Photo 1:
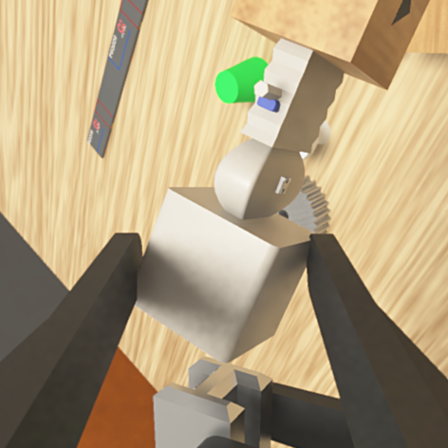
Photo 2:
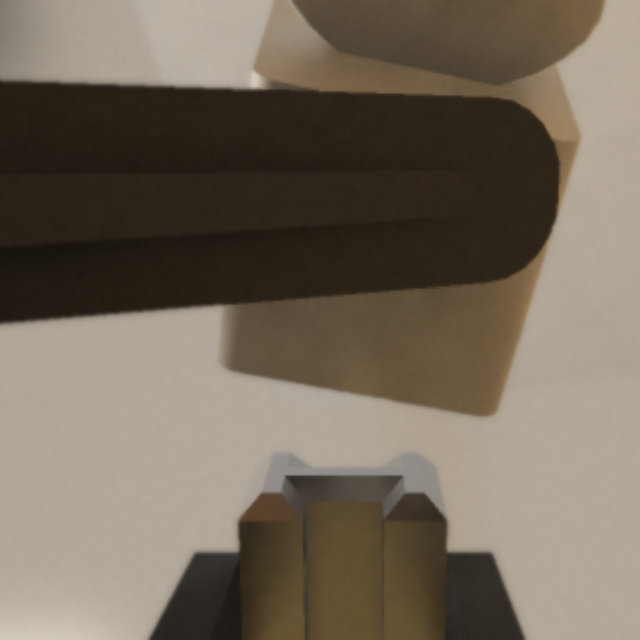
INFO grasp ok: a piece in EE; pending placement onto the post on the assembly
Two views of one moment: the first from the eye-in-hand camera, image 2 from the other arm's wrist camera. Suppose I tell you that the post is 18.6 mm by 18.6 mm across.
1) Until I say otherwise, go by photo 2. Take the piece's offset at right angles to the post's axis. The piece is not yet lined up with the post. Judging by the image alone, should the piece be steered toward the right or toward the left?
Toward the left

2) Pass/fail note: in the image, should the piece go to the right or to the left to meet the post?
To the left

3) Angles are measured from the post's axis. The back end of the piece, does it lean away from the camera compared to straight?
No

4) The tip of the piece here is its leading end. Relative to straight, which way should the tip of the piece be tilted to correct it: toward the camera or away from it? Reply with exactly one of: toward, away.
toward

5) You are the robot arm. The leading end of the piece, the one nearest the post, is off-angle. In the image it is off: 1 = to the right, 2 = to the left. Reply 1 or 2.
2

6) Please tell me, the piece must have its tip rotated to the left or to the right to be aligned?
To the right.

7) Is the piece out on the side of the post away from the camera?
Yes

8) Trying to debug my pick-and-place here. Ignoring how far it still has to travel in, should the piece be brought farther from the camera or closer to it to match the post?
Closer

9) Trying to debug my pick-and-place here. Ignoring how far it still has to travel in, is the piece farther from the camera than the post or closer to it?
Farther

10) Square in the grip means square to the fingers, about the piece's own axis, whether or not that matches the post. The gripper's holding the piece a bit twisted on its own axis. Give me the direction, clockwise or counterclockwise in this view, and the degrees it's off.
Clockwise, 28°

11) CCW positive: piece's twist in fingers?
-28°
